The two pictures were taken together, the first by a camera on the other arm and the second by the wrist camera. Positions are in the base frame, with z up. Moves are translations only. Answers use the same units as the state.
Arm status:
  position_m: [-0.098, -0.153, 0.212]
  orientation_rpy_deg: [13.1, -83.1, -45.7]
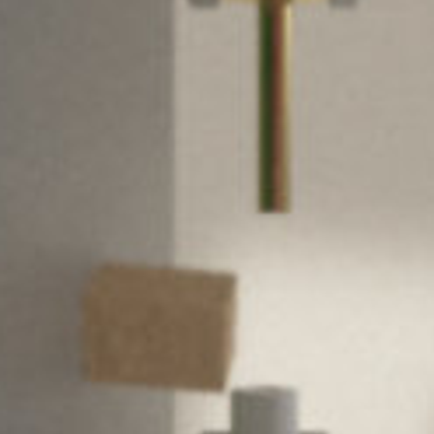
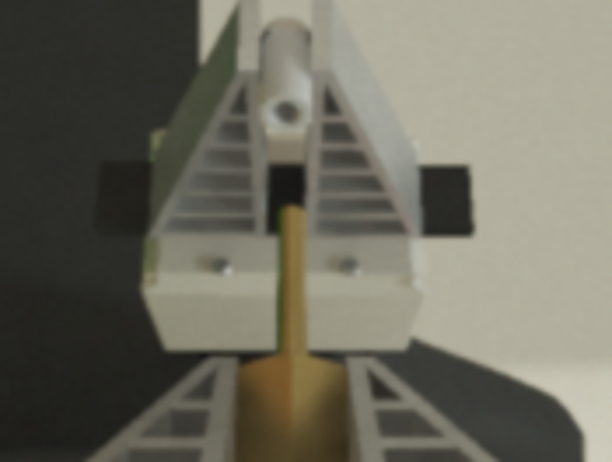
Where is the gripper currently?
[-0.098, -0.153, 0.212]

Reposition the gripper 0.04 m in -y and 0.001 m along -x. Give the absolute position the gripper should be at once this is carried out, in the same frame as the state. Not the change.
[-0.099, -0.193, 0.212]
